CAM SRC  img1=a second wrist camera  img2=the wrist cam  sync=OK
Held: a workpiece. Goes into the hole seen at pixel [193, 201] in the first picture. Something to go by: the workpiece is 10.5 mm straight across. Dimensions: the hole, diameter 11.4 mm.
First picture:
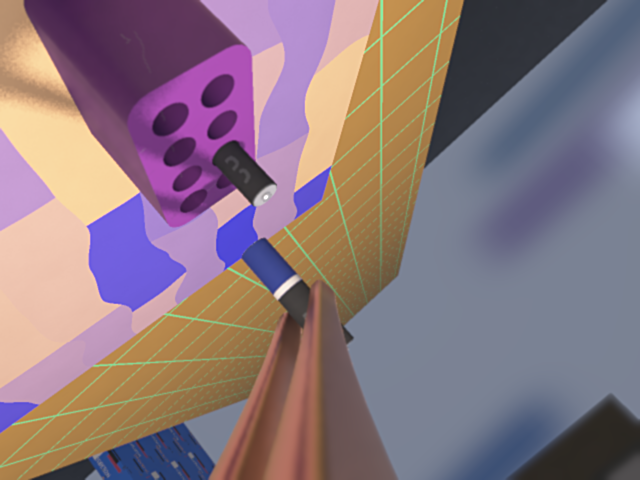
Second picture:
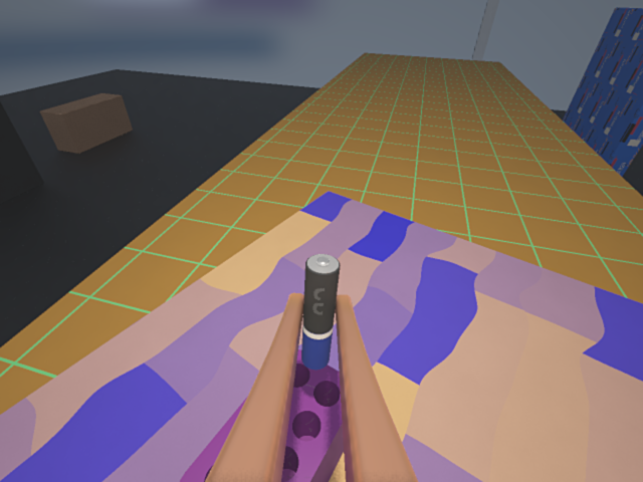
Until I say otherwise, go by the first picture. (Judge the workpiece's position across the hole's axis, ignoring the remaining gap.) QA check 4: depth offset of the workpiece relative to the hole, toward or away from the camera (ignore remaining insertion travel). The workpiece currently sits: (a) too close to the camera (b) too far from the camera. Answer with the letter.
a
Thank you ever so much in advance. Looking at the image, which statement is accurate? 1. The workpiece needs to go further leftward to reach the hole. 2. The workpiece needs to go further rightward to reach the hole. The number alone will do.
1
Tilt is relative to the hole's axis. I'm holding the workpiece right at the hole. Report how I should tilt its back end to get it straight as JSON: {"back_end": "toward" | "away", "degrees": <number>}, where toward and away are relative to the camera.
{"back_end": "toward", "degrees": 5}
